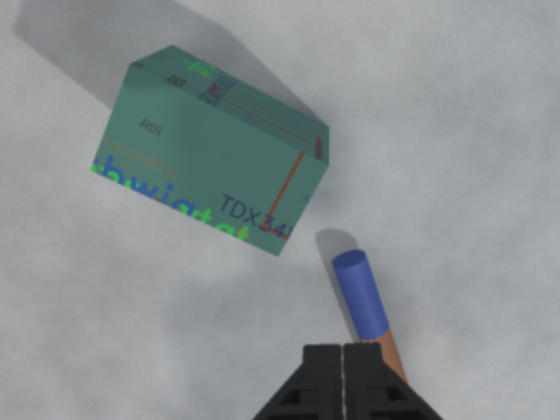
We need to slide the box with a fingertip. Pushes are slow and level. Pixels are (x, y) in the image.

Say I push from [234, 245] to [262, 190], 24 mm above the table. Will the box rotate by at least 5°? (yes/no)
yes
